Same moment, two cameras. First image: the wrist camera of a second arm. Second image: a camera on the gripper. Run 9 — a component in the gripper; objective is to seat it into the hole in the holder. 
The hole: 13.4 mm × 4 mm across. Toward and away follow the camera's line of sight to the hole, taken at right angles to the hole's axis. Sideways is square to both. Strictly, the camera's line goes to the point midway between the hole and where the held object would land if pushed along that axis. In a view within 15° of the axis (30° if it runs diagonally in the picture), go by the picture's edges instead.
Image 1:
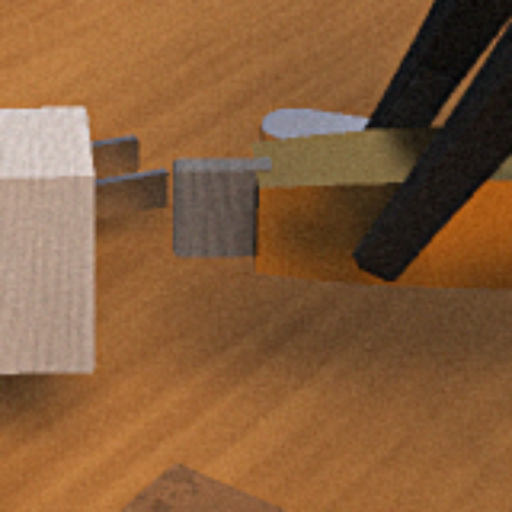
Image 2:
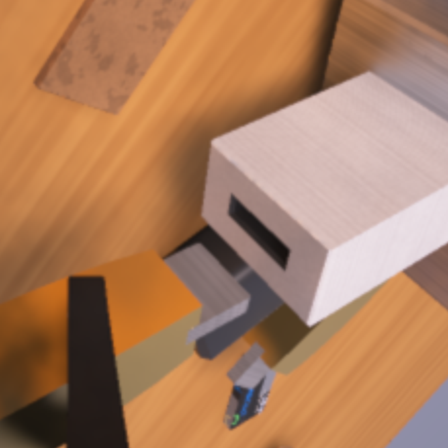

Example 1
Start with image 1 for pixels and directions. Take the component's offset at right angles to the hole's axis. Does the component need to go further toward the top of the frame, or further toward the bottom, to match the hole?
Further toward the bottom

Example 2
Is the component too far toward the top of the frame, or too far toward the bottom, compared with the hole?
Too far toward the top

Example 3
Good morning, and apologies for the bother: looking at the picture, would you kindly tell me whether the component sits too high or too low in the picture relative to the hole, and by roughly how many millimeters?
Too high, by 3.7 mm

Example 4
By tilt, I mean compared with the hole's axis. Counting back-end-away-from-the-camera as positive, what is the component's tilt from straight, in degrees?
-2 degrees

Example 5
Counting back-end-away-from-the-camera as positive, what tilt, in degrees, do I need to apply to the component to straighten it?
2 degrees

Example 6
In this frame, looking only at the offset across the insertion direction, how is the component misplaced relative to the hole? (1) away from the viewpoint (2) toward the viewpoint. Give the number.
2
